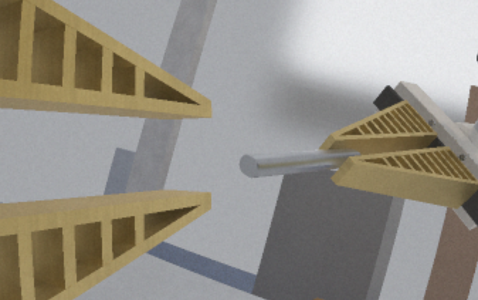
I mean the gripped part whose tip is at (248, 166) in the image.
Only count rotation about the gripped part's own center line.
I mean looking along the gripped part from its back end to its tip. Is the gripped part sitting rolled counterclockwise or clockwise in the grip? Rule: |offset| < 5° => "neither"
clockwise
